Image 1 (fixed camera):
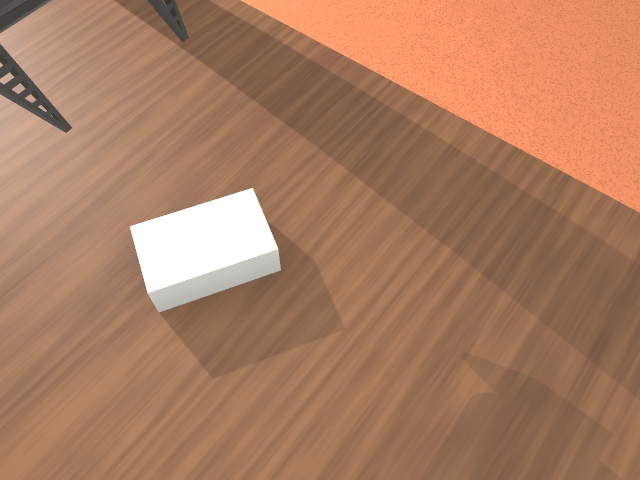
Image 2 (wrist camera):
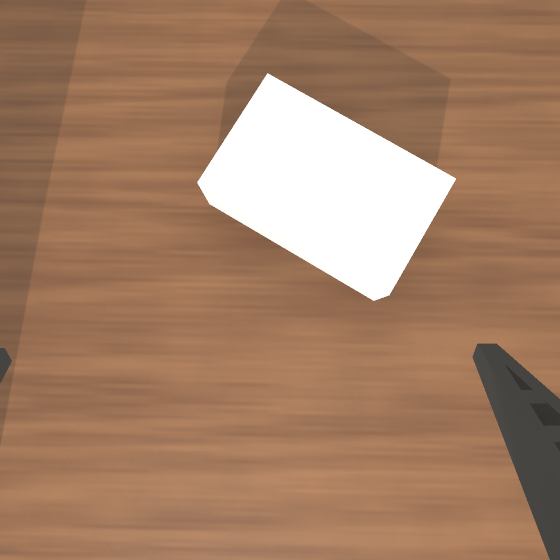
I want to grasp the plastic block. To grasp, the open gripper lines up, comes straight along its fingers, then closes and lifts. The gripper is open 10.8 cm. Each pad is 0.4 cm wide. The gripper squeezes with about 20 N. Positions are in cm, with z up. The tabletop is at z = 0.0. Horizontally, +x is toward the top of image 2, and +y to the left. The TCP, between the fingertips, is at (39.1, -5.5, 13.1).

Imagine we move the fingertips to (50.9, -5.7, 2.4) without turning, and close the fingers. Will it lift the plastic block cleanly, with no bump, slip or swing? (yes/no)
no
